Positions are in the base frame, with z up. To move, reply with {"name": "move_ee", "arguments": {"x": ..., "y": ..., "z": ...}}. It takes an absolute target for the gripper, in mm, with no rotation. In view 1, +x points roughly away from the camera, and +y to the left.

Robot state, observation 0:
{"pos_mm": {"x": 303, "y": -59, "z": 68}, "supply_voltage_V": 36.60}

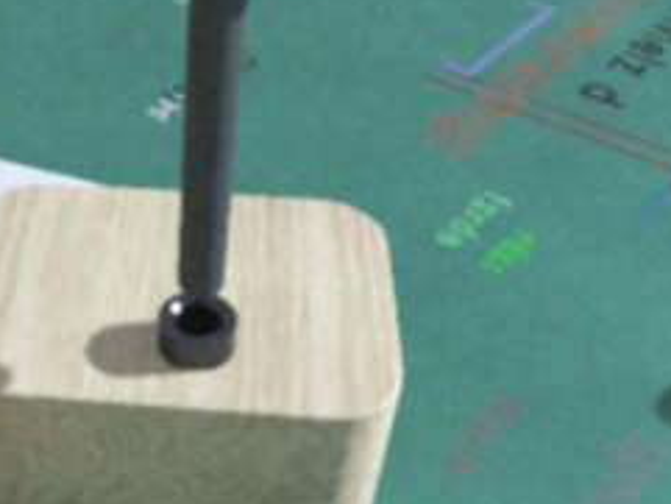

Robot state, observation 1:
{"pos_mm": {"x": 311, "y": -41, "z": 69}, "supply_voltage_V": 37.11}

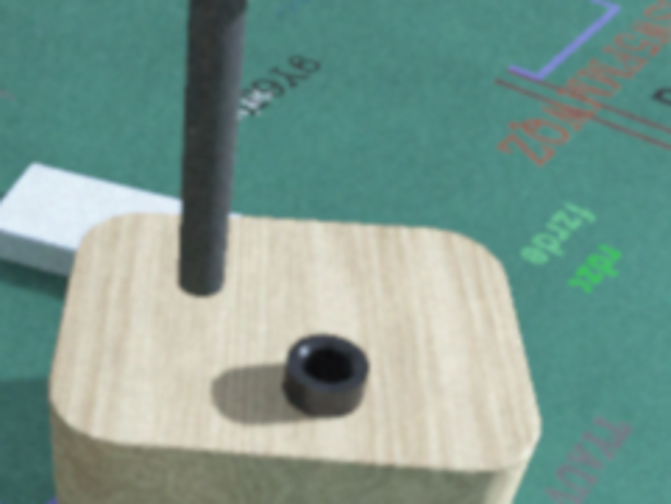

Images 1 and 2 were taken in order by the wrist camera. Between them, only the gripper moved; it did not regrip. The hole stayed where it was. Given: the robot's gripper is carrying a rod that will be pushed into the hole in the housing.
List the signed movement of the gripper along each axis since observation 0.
{"x": 8, "y": 18, "z": 1}
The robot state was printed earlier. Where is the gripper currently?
{"x": 311, "y": -41, "z": 69}
